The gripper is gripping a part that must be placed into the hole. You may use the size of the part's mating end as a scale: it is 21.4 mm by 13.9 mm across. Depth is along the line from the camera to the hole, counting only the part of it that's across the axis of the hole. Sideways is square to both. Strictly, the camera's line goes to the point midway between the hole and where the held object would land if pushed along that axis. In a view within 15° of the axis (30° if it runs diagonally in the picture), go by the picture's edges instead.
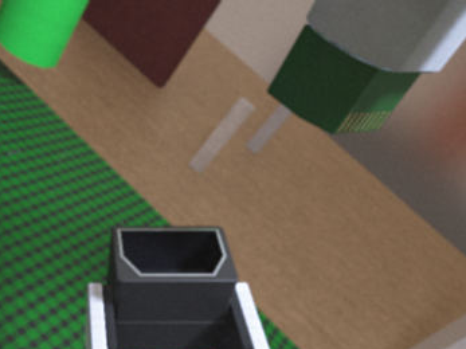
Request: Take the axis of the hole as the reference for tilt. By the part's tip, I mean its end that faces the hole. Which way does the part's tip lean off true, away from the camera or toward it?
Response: Toward
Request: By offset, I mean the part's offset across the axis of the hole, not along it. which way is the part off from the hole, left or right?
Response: right
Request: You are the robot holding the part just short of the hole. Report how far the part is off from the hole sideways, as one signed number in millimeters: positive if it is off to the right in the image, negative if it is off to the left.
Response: +21.3 mm
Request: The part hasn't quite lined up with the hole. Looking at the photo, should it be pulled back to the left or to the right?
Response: It should be pulled back to the left.
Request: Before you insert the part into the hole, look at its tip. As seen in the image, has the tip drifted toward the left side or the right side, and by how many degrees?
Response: The left side, 14.7 degrees
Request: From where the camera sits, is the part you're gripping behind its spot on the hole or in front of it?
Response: Behind
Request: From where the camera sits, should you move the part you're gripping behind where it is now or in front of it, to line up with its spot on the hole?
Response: In front
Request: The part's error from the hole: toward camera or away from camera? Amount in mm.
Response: Away from camera, 11.5 mm.
